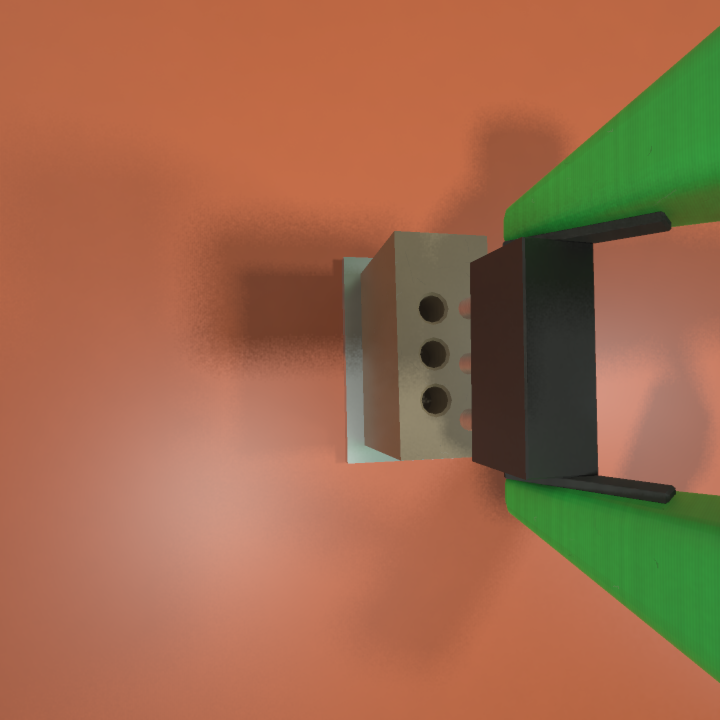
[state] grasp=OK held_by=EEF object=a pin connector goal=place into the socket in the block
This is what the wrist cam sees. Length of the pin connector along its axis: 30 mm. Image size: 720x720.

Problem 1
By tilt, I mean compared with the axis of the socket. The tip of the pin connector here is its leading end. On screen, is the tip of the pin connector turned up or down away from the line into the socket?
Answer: up
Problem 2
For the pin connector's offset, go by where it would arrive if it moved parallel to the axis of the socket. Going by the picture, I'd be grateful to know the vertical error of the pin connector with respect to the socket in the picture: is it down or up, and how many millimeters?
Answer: Down, 4.0 mm
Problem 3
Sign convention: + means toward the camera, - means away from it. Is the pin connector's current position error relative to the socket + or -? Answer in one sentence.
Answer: The error is +.
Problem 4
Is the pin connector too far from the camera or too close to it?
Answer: Too close to the camera, by 0.9 mm.
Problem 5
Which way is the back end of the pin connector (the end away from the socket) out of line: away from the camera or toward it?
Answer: Away from the camera
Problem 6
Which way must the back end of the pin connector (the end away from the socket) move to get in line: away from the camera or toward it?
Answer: Toward it
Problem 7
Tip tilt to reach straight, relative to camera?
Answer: 2.3° away from the camera.
